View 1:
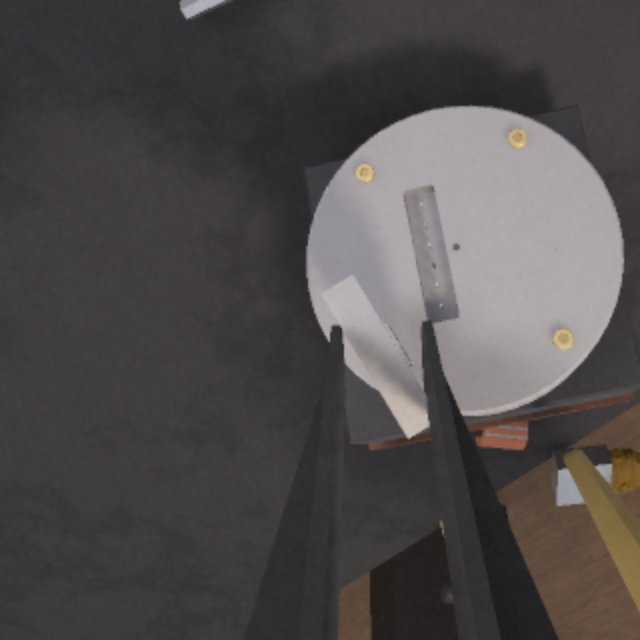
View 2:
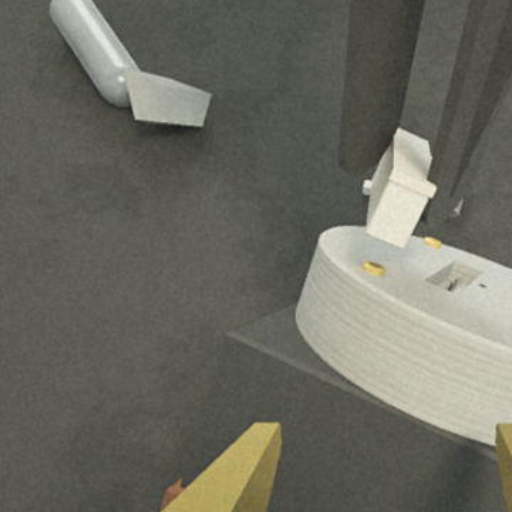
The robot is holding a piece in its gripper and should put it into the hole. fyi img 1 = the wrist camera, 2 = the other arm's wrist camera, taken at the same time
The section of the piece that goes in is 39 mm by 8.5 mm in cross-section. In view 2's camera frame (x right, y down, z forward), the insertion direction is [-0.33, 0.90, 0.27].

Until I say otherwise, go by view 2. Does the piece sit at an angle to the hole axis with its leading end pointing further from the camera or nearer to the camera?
further
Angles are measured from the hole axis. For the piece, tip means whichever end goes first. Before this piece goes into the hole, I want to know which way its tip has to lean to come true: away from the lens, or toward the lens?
Toward the lens
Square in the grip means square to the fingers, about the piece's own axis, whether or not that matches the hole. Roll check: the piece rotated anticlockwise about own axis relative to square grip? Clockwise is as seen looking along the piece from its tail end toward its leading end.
yes
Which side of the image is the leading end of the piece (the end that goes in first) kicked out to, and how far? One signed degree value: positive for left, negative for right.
6°
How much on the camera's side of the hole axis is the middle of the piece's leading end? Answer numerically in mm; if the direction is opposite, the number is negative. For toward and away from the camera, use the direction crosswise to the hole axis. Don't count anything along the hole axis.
24.4
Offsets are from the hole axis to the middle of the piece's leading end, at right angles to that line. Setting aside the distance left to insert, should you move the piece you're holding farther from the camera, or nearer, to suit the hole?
Farther
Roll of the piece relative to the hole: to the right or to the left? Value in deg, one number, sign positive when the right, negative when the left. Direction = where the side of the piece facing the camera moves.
20
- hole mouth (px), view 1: (430, 252)
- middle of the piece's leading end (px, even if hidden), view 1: (382, 357)
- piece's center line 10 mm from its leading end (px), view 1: (380, 356)
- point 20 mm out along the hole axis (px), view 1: (421, 234)
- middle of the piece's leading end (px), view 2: (386, 211)
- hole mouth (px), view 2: (456, 275)
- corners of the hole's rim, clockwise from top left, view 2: (423, 280), (455, 260), (484, 272), (458, 295)
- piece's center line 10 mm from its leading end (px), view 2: (404, 171)
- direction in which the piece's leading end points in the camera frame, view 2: [-0.41, 0.82, 0.39]
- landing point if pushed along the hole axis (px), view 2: (367, 265)
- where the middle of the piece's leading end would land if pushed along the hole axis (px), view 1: (390, 362)
